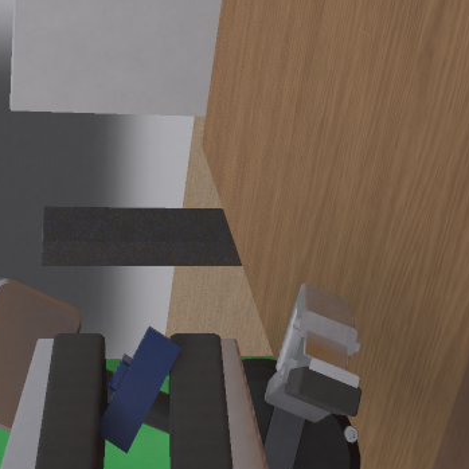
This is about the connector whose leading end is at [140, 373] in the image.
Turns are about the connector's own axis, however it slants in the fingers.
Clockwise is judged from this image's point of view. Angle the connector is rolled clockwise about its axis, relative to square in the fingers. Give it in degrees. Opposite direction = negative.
30.0

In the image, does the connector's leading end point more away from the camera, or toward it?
Away

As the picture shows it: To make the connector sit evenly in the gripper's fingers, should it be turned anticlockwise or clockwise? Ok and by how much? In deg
Anticlockwise, 30.0 degrees

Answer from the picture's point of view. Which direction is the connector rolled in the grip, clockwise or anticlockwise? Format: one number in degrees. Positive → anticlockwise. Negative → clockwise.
-30.0
